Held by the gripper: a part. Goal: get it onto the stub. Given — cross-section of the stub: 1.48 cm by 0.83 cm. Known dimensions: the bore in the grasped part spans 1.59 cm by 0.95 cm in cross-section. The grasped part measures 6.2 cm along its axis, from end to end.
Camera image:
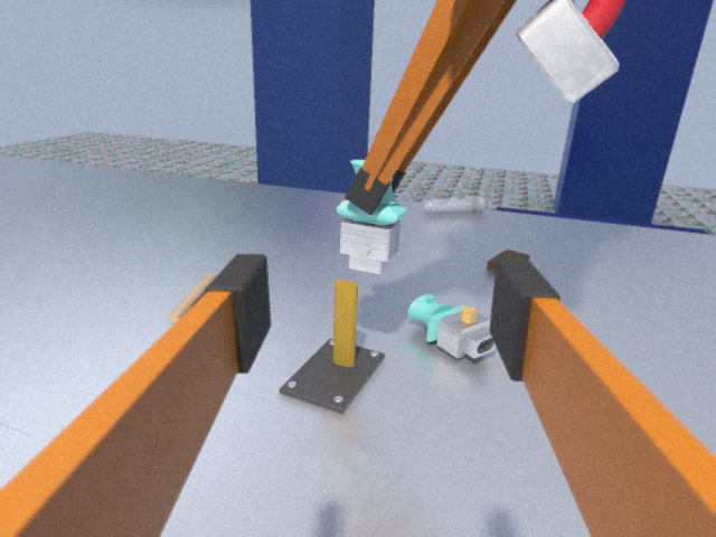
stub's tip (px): (346, 283)
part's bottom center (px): (368, 268)
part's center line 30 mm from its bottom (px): (371, 219)
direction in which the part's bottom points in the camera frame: [-0.05, 0.93, 0.36]
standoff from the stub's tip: 8.6 mm
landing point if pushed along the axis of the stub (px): (367, 281)
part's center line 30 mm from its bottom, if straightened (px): (370, 219)
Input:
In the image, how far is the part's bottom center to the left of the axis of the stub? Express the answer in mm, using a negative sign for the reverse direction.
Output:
-12.6
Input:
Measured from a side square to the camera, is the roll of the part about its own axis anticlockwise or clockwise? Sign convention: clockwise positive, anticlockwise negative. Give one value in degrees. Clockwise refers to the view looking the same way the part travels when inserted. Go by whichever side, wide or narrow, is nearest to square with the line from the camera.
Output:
20
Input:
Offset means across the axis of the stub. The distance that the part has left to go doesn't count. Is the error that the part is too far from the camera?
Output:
Yes
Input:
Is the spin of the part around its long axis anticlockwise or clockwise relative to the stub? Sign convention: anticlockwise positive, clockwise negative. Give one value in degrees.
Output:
2
